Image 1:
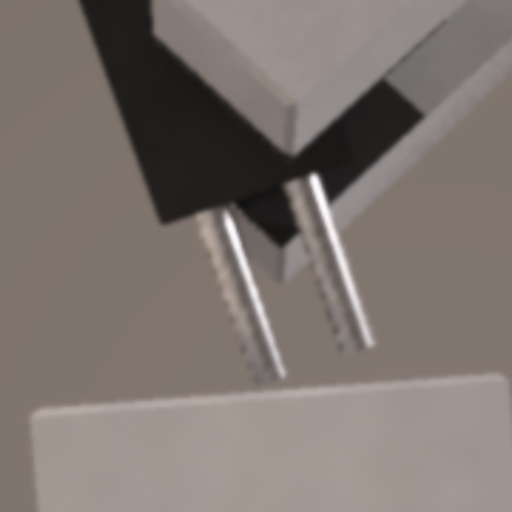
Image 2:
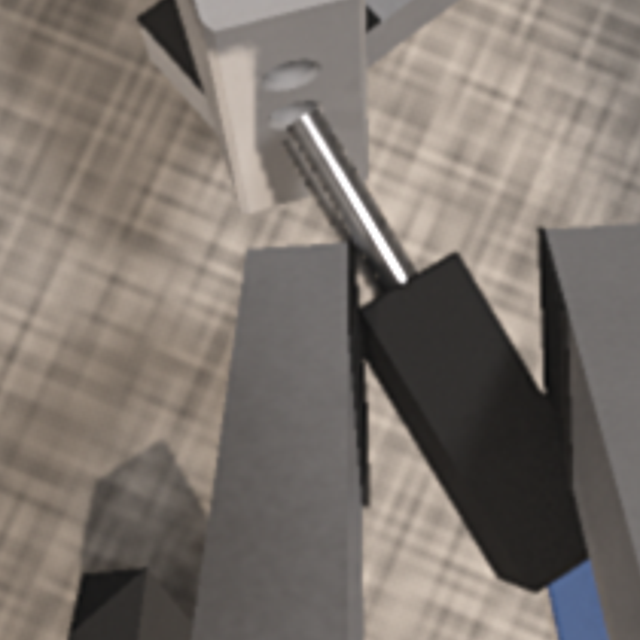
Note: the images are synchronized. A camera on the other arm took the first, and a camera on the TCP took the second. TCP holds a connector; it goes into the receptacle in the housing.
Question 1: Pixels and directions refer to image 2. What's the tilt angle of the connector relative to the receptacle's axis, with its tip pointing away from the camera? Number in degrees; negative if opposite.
-16
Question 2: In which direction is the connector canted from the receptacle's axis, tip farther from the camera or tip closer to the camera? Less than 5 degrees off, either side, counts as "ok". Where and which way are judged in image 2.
closer
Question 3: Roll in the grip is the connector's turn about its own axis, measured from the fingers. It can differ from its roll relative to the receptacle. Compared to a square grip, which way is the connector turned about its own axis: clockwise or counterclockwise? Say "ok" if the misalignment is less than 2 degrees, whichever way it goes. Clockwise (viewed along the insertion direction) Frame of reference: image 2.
clockwise
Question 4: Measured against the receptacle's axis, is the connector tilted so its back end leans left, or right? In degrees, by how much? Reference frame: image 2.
13 degrees right
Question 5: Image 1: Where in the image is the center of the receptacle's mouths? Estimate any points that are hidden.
(319, 395)
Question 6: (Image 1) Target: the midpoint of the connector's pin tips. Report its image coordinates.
(314, 363)
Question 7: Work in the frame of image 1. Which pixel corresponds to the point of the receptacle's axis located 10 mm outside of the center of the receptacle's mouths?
(308, 281)
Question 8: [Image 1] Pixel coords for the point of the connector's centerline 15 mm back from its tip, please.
(257, 197)
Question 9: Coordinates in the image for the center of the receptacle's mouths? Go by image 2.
(293, 95)
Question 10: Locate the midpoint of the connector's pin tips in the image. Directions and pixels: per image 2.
(300, 127)
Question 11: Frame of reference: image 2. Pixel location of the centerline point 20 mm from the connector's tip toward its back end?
(424, 333)
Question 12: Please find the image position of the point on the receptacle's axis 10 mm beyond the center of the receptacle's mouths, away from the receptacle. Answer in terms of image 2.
(327, 203)
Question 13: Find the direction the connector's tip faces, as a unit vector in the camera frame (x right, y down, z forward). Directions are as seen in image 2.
[-0.51, -0.86, -0.04]
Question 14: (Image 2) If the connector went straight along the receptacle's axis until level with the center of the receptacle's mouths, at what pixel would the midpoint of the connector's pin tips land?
(290, 97)
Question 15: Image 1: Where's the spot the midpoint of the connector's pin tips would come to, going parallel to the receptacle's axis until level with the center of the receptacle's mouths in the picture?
(317, 395)
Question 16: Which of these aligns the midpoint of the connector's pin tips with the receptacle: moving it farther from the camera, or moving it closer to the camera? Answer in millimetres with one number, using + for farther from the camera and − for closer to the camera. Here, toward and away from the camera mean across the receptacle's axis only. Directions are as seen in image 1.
-0.3
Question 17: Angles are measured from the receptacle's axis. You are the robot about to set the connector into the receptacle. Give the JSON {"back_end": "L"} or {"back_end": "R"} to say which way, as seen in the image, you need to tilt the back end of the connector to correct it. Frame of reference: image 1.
{"back_end": "R"}
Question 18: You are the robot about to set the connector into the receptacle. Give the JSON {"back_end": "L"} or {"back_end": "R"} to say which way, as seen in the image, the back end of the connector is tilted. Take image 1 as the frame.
{"back_end": "L"}
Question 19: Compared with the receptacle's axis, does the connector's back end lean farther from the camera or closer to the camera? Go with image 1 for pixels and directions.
closer
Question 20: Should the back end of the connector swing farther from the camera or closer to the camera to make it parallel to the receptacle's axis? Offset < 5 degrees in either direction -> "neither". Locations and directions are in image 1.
farther
